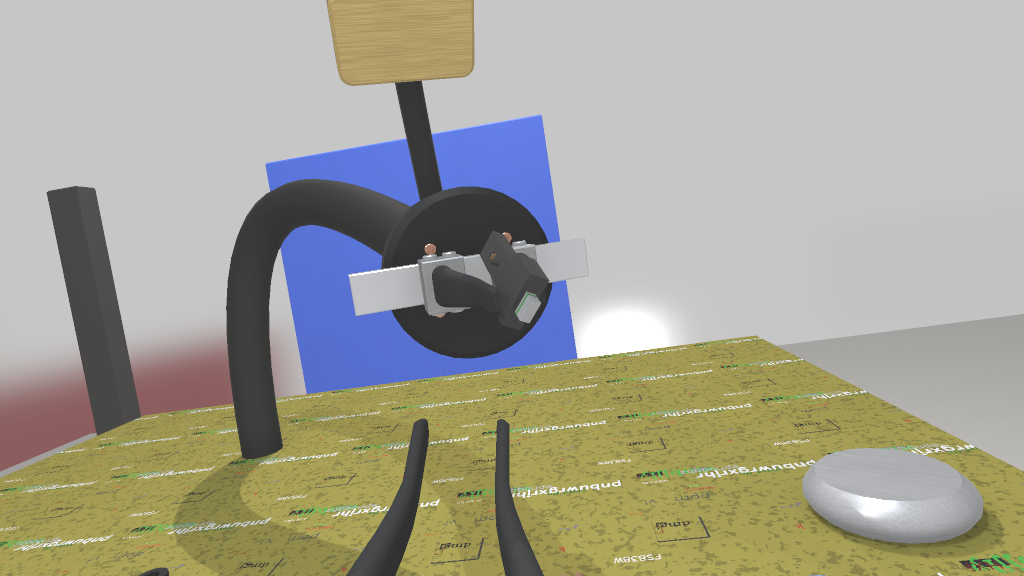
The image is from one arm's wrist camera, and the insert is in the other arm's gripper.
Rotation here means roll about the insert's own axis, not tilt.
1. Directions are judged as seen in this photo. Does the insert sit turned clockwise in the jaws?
Yes
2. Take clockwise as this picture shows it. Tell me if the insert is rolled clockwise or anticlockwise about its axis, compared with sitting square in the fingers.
Clockwise
